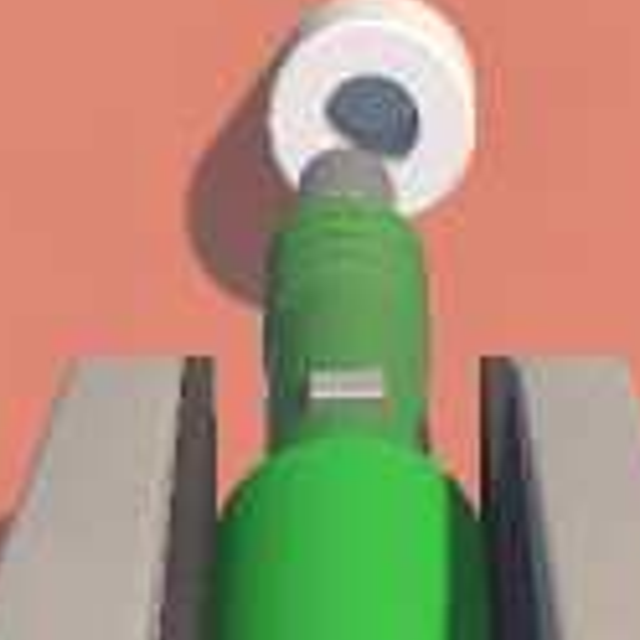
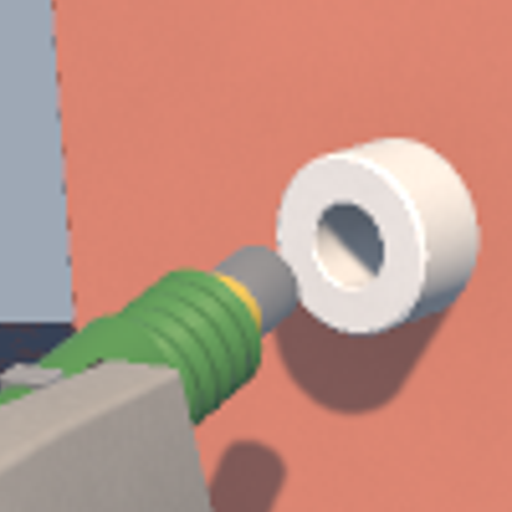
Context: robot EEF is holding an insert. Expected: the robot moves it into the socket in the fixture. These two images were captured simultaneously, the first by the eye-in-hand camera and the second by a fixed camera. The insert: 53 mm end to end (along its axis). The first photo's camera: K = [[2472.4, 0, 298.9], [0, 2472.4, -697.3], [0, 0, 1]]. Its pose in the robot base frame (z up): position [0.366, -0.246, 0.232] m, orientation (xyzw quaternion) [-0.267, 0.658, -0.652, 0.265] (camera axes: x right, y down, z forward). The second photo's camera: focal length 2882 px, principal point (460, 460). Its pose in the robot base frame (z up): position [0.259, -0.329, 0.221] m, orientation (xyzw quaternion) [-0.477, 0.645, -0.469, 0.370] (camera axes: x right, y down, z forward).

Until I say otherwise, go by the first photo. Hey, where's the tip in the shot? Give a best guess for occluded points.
(345, 186)

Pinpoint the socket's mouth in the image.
(370, 125)

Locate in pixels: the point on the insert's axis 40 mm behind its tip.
(349, 612)

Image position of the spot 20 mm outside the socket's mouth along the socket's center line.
(358, 225)

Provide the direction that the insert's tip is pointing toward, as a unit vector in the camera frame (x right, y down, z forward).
[0.01, -0.25, 0.97]

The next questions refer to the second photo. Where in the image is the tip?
(265, 280)

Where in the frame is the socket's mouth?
(347, 246)

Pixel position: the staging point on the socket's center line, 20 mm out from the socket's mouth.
(198, 295)

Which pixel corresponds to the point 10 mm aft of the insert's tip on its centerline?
(198, 335)

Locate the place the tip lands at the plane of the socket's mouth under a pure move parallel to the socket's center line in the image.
(335, 257)

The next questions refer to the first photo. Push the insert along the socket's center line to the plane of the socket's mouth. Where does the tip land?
(352, 139)

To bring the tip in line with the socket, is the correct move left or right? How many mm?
Right, 1 mm

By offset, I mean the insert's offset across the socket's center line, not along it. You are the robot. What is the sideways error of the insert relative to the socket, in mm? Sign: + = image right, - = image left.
-1 mm

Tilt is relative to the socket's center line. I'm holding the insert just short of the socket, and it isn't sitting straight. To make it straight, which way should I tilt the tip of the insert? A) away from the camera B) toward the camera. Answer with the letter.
A

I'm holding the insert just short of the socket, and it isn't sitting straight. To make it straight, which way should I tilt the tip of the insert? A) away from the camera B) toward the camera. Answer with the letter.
A

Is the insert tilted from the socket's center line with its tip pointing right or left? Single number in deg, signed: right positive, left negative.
-5

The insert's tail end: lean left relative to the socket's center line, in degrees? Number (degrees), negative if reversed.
-5

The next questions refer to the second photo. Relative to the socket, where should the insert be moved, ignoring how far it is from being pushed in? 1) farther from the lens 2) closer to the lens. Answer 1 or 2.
2

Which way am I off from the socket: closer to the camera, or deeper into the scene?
Deeper into the scene.
